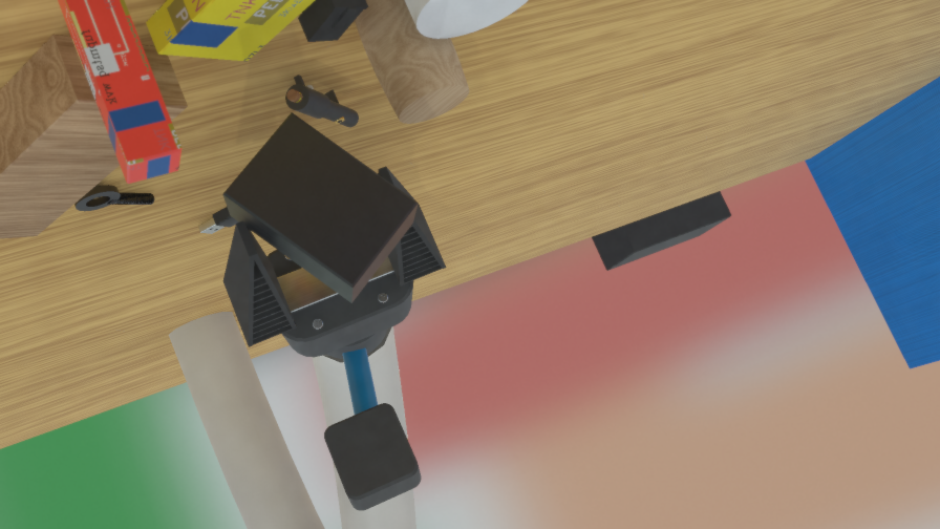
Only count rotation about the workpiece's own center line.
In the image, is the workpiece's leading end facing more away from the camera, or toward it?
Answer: Toward
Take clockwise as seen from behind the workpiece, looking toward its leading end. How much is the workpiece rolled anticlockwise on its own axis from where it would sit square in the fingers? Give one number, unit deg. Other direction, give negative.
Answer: -31.6
